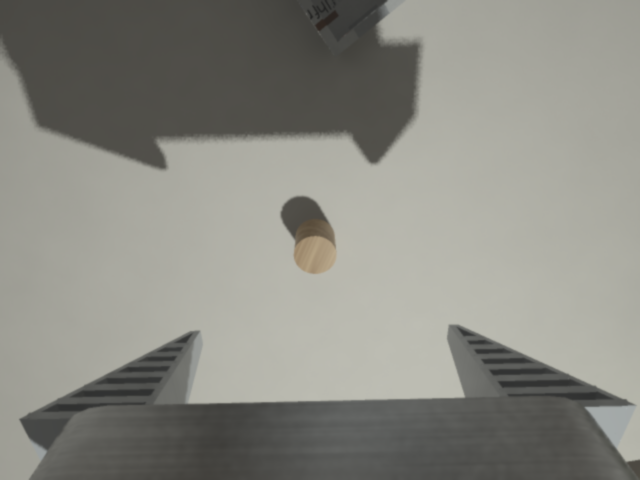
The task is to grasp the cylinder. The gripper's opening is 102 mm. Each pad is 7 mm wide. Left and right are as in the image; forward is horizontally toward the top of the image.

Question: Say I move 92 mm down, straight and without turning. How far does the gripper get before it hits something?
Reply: About 82 mm

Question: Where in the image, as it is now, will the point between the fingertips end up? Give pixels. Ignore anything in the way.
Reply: (322, 236)

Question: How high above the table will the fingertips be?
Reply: -11 mm

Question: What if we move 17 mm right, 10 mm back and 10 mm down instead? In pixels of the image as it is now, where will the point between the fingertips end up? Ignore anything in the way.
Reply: (362, 337)

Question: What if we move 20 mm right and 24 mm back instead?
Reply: (370, 377)

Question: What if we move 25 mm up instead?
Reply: (325, 379)
